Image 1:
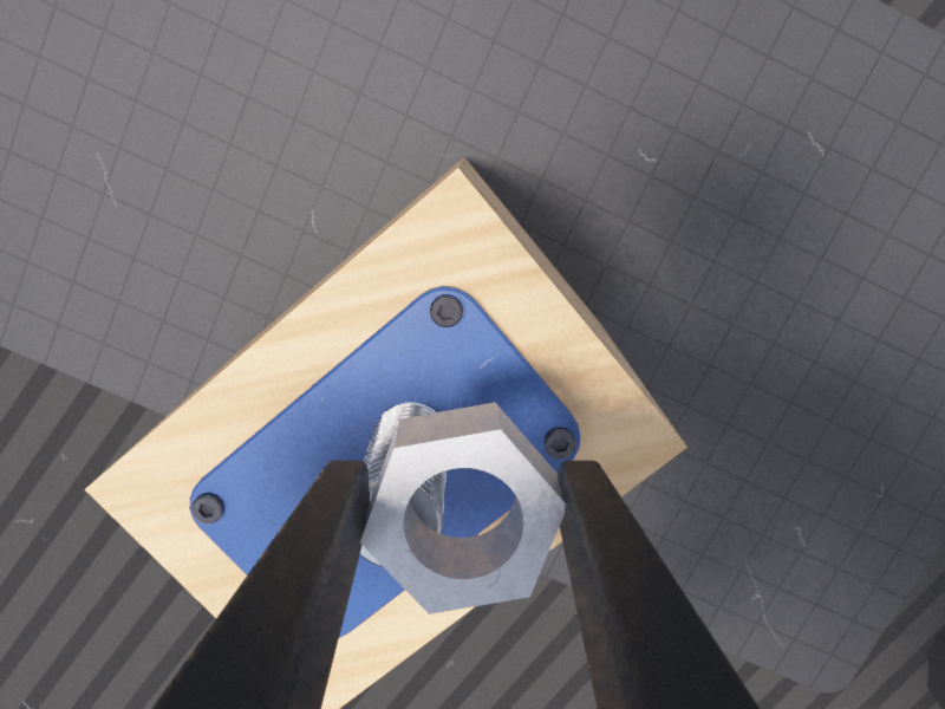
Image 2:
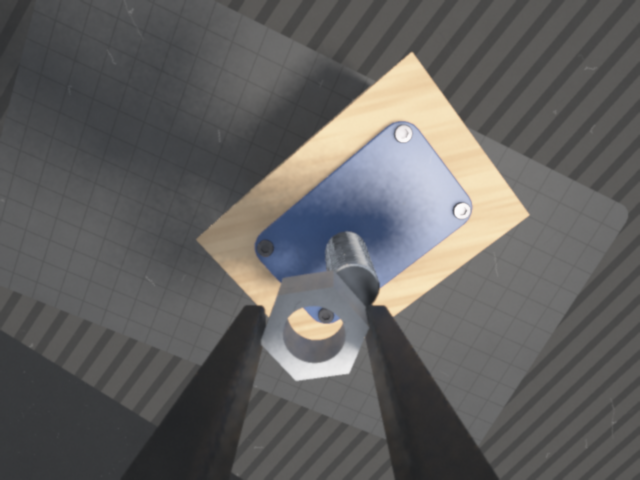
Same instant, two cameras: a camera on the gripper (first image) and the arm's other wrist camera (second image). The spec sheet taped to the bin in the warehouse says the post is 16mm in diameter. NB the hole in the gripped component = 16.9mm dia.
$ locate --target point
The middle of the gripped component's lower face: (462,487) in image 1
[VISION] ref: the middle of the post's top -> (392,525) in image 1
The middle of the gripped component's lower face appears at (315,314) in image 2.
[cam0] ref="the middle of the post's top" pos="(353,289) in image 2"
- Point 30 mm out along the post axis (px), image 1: (370,630)
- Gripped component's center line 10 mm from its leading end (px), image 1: (463,513)
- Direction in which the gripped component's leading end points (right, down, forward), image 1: [-0.03, -0.23, 0.97]
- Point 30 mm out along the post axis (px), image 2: (363,334)
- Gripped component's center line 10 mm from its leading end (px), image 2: (314,329)
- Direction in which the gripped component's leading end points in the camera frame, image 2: [0.03, -0.29, 0.96]
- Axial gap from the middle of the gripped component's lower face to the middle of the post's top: 1.6 mm
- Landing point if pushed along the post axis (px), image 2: (316,311)
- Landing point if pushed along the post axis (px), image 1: (462,483)
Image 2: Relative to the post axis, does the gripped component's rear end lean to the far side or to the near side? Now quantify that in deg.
Far side, 1 degree
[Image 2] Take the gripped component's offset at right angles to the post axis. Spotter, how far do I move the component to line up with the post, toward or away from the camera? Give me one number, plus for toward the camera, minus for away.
+6.2 mm
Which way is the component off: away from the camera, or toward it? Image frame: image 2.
away
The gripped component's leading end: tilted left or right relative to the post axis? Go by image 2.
Right
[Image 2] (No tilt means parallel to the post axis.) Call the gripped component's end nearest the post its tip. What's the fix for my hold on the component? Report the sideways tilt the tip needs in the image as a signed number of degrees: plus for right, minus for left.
-2°
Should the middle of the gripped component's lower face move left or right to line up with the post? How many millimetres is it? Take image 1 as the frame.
Left, 10.1 mm
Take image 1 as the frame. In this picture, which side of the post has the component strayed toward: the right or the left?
It has strayed toward the right.
